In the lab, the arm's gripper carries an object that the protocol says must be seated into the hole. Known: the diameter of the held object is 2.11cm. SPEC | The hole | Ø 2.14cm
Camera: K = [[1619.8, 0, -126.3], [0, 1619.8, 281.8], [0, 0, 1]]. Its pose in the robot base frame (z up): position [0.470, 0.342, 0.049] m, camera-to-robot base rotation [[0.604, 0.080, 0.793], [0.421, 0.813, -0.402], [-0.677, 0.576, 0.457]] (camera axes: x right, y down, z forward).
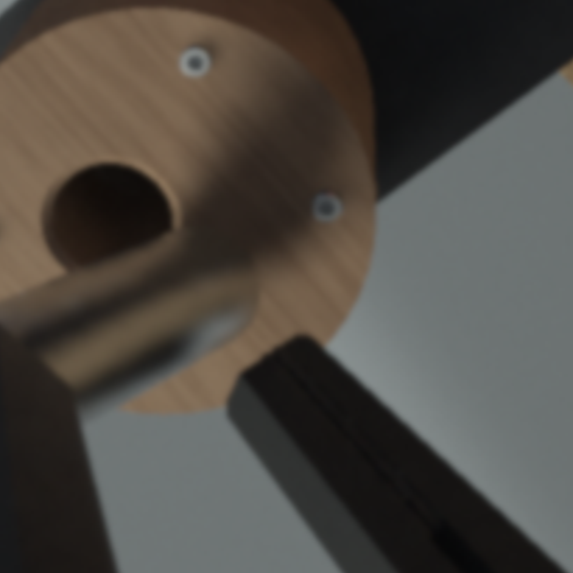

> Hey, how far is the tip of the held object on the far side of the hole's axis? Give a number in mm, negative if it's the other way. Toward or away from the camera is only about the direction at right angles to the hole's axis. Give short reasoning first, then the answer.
Leading end at (199, 287), hole at (110, 223)
Gap along the axis ≈ 8.0 mm
Pushed straight in, it lands at (203, 269)
Its miss has a component of 19.5 px to the far side
Scale that way ≈ 5.35 px/mm
Offset = 19.5 / 5.35 = 3.6 mm
=> 3.6
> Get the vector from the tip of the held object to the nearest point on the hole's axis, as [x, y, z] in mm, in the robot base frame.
[-9.3, -13.7, 6.7]
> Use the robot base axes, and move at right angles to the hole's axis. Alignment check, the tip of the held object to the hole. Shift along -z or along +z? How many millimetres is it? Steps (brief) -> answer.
Move right ≈ -17.5 mm, along [0.47, 0.69, -0.56]
Move to the far side ≈ -3.7 mm, along [0.31, 0.46, 0.83]
z: -17.5 × -0.56 + -3.7 × 0.83 = 6.7 mm
=> +z, 6.7 mm
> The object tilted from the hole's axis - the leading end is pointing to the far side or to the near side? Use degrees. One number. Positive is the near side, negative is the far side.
-6
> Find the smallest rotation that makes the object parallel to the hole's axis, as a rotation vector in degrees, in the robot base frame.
[-4, -6, -20]
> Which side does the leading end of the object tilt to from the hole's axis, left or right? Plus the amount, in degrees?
Right, 20 deg
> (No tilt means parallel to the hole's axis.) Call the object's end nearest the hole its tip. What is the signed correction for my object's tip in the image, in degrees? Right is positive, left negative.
-20°
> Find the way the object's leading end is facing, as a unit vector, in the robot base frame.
[0.96, -0.24, -0.12]
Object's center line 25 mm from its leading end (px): (136, 318)
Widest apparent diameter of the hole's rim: 124 px
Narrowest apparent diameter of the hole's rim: 113 px
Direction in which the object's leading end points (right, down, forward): [0.56, -0.19, 0.81]
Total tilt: 21 deg
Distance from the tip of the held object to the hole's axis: 17.8 mm
